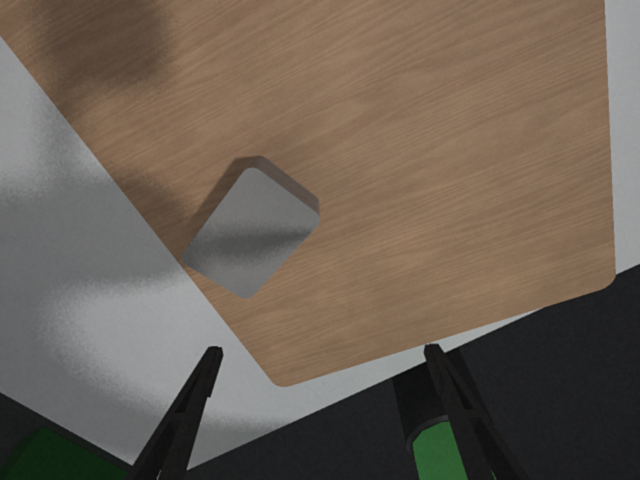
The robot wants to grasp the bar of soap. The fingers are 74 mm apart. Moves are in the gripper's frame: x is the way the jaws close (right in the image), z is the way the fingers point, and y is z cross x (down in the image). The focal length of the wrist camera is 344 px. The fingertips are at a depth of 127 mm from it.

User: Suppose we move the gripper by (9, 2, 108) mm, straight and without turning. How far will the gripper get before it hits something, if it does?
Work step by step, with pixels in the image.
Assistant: Path of the gripper's tip: (323, 349) to (334, 223)
Height above the table: 127 mm to 19 mm
After 104 mm, a finger hits the bar of soap at (275, 224).
Answer: About 104 mm
